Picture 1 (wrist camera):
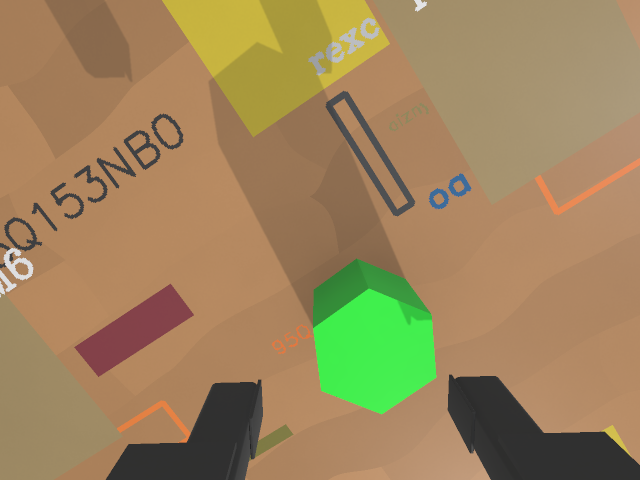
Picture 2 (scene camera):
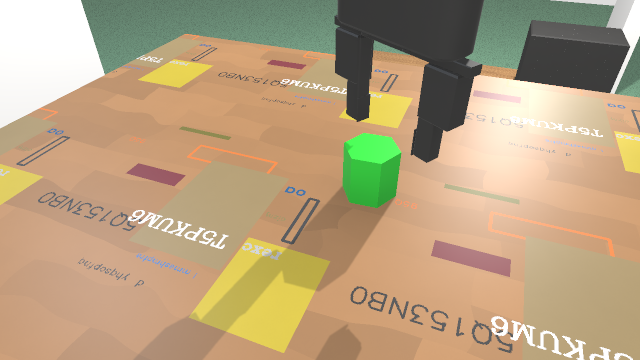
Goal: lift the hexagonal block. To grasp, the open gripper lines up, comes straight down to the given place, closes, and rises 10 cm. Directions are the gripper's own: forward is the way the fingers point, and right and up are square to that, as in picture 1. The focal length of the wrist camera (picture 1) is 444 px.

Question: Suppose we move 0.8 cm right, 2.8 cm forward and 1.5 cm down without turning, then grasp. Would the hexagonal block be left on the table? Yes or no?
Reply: Yes

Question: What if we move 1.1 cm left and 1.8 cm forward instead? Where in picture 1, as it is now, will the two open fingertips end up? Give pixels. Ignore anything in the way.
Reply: (233, 367) and (396, 363)
